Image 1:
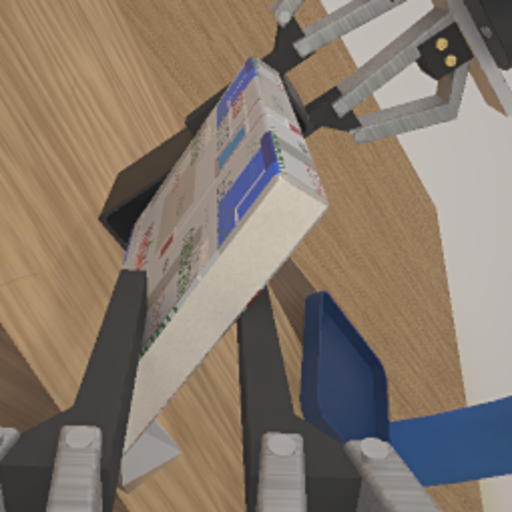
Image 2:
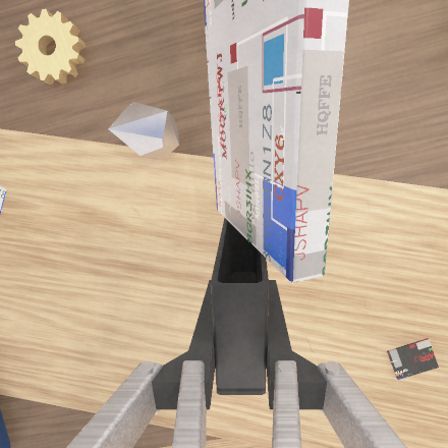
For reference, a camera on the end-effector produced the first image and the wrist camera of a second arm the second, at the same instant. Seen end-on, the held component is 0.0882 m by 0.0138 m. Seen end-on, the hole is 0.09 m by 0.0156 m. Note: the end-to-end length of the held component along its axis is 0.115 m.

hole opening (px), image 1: [202, 176]
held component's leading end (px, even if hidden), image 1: [201, 157]
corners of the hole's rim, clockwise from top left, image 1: [103, 219], [286, 98], [308, 130], [126, 246]
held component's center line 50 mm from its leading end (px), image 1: [197, 212]
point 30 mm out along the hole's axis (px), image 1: [199, 207]
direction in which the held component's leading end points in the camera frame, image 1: [0.02, -0.43, 0.90]
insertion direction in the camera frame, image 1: [0.04, -0.42, 0.91]
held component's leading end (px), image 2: [257, 235]
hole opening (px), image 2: [242, 232]
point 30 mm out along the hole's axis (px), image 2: [241, 167]
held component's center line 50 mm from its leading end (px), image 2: [256, 116]
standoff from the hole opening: 0.1 cm
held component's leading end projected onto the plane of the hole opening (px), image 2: [257, 236]
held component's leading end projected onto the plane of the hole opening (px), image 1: [201, 156]
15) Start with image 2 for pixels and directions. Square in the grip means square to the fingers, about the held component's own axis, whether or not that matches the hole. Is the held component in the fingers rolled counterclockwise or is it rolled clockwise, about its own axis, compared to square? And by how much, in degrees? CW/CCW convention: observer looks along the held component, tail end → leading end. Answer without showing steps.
clockwise, 31.5 degrees
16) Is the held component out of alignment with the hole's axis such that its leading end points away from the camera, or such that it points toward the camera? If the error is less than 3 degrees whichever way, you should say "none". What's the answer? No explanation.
none
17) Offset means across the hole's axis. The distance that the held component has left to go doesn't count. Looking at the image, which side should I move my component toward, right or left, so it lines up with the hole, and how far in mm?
Left, 7 mm
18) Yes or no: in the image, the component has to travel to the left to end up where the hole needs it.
Yes
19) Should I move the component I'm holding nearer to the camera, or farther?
I should move it farther.
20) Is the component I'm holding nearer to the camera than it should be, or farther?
It's nearer than it should be.
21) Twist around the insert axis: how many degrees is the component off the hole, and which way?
21.5°, counterclockwise
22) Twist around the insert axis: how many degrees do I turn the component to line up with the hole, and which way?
21.5°, clockwise
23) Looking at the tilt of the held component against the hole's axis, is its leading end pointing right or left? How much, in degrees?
right, 1.2 degrees
